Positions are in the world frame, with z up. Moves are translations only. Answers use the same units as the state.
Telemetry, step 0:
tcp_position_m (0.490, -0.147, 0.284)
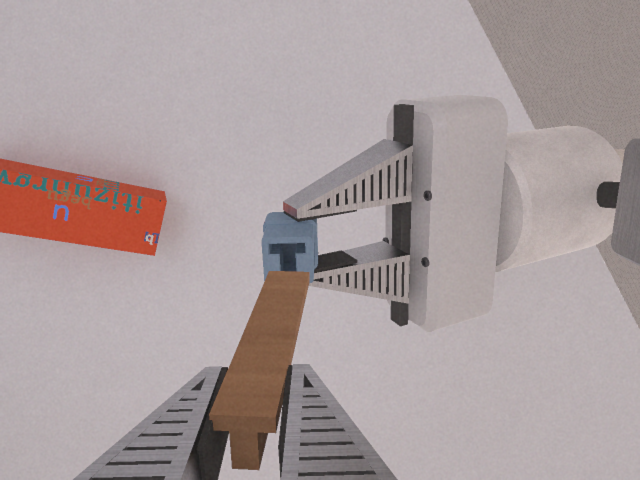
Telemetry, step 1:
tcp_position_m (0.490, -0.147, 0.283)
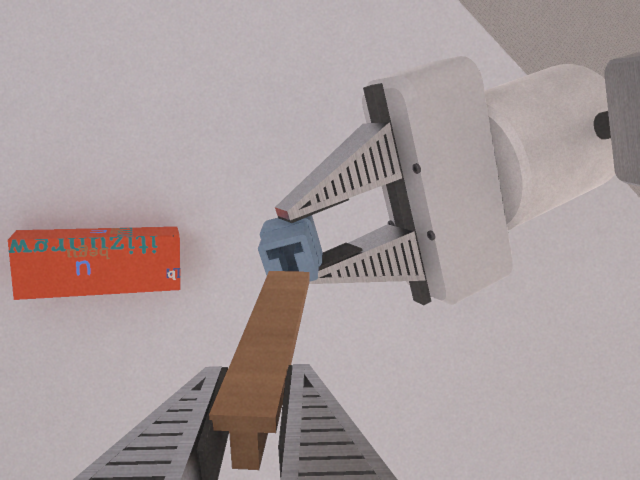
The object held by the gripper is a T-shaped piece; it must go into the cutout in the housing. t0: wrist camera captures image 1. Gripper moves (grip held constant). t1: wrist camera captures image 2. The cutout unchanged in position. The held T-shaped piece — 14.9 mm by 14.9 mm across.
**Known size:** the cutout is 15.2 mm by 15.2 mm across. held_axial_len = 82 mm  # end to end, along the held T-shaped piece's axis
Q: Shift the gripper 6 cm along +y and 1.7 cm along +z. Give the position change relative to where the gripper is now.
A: (0.000, 0.060, 0.017)
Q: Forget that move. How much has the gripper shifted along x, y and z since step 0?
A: (0.000, 0.000, -0.001)
